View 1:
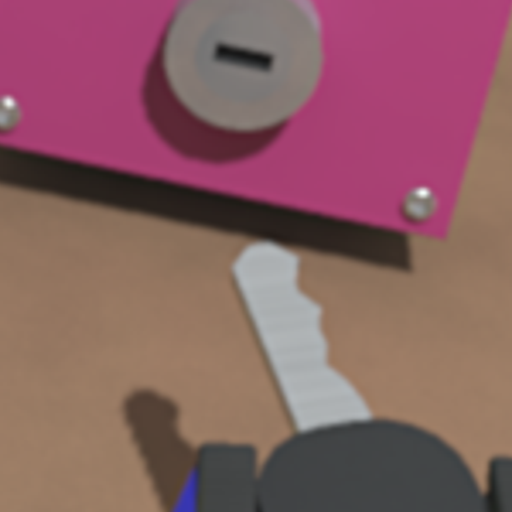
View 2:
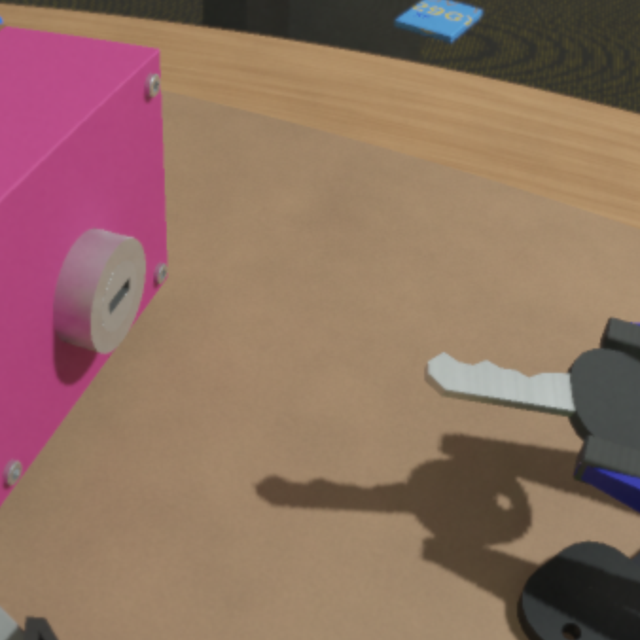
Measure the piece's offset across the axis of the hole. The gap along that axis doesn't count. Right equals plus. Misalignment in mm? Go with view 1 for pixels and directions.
2.5 mm
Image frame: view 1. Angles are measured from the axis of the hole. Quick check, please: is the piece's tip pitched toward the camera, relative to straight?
Yes
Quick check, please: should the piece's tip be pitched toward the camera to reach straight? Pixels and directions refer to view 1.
No
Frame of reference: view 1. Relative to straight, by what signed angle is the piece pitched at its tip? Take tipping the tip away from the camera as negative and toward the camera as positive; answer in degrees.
+13°
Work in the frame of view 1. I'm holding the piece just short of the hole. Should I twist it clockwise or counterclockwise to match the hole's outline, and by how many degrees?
Clockwise, 10 degrees.
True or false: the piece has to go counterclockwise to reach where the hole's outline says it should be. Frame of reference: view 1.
False.
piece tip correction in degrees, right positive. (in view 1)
17
